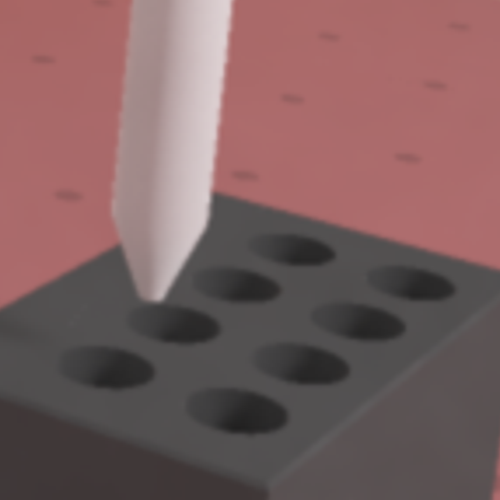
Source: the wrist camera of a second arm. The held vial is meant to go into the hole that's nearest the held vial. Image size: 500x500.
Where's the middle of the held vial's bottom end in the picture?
(150, 296)
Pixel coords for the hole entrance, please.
(104, 367)
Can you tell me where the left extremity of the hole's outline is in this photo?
(53, 361)
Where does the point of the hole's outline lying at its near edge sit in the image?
(101, 388)
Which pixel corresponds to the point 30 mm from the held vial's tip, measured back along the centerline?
(175, 60)
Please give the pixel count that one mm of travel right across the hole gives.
8.2
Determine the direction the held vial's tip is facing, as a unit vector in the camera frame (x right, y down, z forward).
[-0.07, 0.96, 0.28]
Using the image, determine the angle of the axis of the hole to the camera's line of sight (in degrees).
66 degrees
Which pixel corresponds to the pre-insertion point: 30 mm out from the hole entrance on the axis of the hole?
(127, 135)
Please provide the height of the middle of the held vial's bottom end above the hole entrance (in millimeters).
9.7 mm
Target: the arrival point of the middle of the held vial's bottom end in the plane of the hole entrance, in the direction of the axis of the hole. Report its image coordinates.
(142, 370)
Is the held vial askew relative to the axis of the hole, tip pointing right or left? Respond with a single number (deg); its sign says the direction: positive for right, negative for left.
0
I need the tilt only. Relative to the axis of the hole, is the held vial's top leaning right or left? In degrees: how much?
0 degrees
